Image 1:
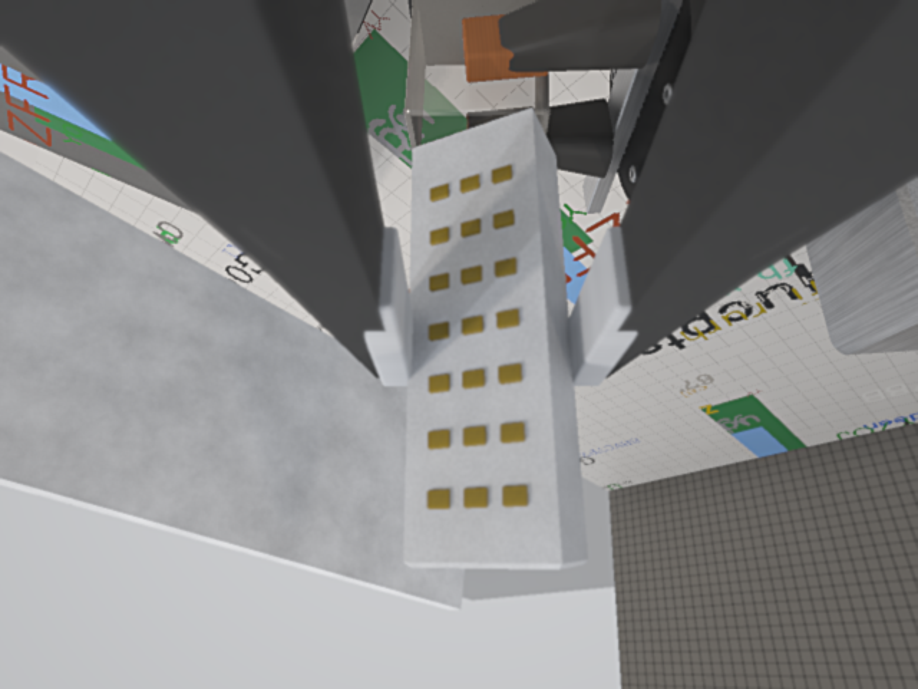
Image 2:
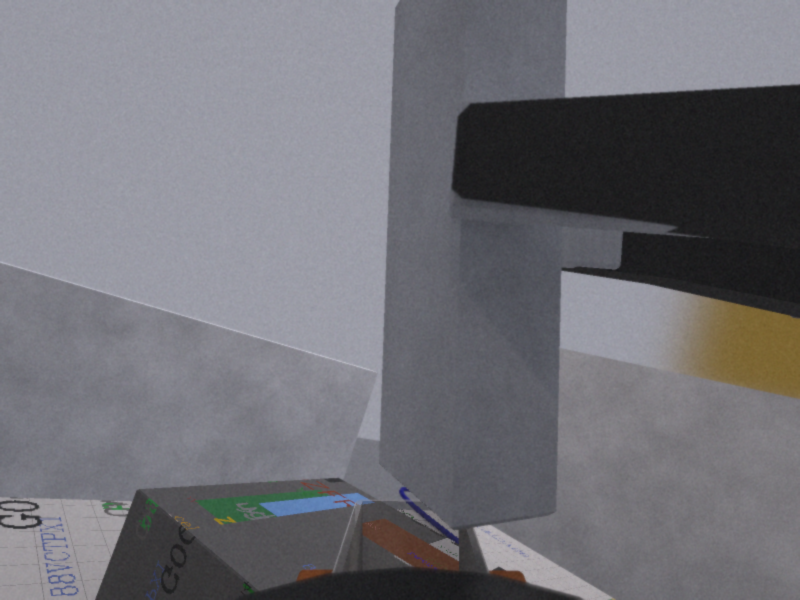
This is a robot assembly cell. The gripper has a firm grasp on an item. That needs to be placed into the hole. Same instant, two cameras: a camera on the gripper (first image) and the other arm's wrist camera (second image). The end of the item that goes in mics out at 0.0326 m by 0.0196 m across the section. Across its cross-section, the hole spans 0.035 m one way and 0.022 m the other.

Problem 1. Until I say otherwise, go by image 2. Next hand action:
Swing the item's tail end 2° to the left and 2° further from the camera, pivoting on its tip. Roll it 23° clockwise, as seen from its tail end. Shift the item 9 mm to the left and 2 mm further from the camera. Then push it straight in.
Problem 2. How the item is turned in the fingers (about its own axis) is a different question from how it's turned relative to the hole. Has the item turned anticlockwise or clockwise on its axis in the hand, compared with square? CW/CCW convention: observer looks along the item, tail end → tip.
anticlockwise
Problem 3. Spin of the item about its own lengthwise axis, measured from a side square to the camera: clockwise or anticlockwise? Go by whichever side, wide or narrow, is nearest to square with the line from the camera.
anticlockwise
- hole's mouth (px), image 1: [477, 141]
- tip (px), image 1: [484, 149]
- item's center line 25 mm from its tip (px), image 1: [487, 232]
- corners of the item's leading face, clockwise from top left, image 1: [417, 146], [529, 108], [551, 152], [448, 183]
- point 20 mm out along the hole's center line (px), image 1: [475, 204]
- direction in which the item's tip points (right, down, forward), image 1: [-0.01, -0.94, 0.33]
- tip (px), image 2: [456, 489]
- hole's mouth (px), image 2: [410, 532]
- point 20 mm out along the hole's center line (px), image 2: [409, 427]
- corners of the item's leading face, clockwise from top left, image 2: [384, 468], [457, 461], [547, 515], [454, 530]
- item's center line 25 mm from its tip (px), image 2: [460, 357]
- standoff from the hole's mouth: 9 mm
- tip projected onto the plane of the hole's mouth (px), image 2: [456, 537]
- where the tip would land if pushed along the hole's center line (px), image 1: [485, 121]
